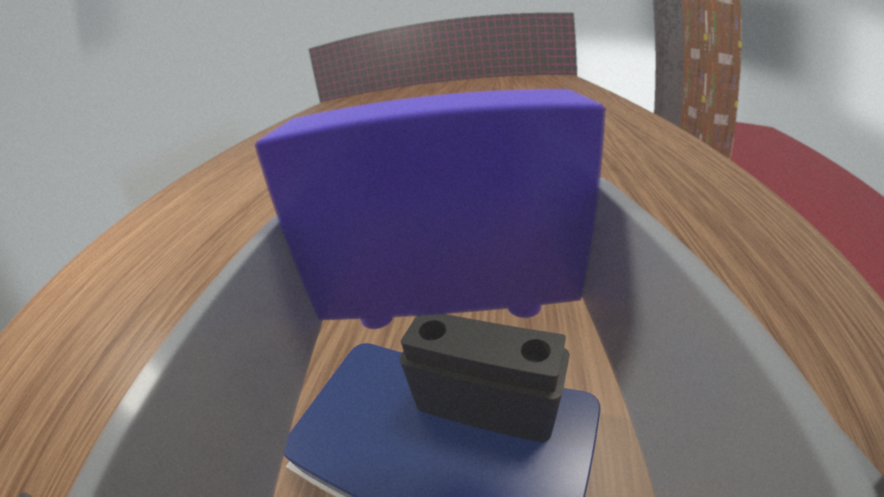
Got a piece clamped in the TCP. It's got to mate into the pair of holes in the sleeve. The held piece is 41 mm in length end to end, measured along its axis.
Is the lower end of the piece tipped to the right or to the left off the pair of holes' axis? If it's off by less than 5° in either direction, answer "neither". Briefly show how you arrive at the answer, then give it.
Lower end at (450, 314)
30 mm back along its center line: (433, 173)
If it were straight, that would be at (427, 173)
The difference has a component of 6.0 px to the right
At about 6.45 px/mm, that's 6.0 / 6.45 = 0.9 mm
Its top leans asin(0.9 / 30) = 2° that way, so its lower end points to the left
Final answer: neither
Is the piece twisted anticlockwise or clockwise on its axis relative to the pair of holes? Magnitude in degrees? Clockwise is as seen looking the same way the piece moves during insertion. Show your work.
Across its lower end, its midline runs from (362, 319) to (540, 306)
Matched to the pair of holes, that would run from (373, 296) to (540, 332)
So it's rolled about 23° anticlockwise
Final answer: Anticlockwise, 23°
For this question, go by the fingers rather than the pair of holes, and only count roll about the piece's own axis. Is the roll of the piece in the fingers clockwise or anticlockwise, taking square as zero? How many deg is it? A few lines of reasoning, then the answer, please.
Across its lower end, its midline runs from (362, 319) to (540, 306)
Square in the fingers, that would run from (362, 319) to (540, 306)
So it's rolled about 0°
Final answer: 0°
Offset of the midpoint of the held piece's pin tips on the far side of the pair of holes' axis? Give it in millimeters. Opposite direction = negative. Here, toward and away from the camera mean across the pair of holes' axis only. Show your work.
Lower end at (450, 314), pair of holes at (482, 340)
Gap along the axis ≈ 23.7 mm
Pushed straight in, it lands at (461, 381)
Its miss has a component of 37.9 px nearer to the camera
Scale that way ≈ 2.94 px/mm
Offset = 37.9 / 2.94 = 12.9 mm
Final answer: -12.9
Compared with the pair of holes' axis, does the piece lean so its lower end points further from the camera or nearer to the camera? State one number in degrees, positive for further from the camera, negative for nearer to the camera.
1
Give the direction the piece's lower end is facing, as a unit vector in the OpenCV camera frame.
[0.10, 0.83, 0.55]
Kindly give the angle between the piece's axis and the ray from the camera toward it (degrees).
45°
